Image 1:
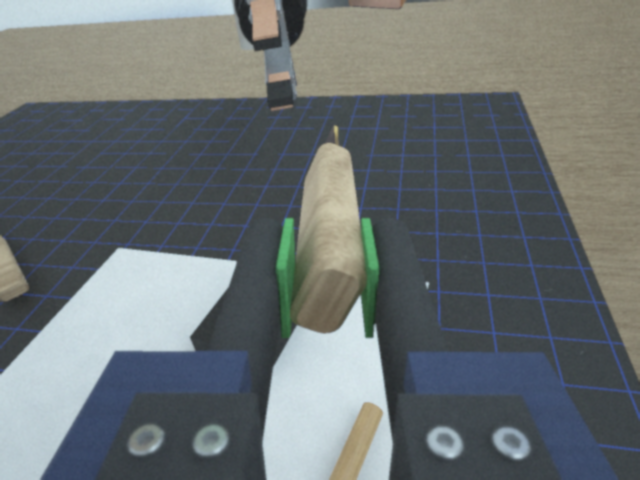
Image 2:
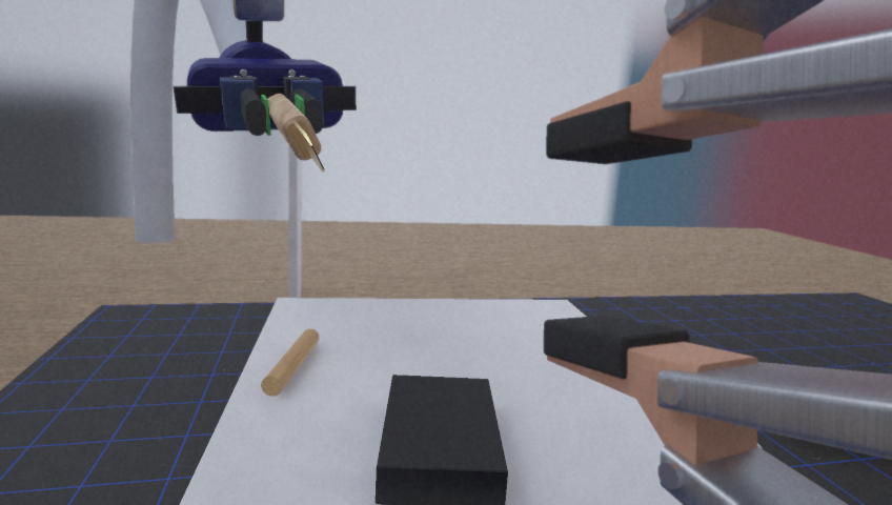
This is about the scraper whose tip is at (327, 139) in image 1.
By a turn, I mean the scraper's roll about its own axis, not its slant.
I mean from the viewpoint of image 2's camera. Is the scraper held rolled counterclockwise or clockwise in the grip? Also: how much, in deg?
counterclockwise, 24°

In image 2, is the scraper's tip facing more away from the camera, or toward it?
toward

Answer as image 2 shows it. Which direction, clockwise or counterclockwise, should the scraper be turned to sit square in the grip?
clockwise

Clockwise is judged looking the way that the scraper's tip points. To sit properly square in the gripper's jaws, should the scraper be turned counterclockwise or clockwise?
counterclockwise
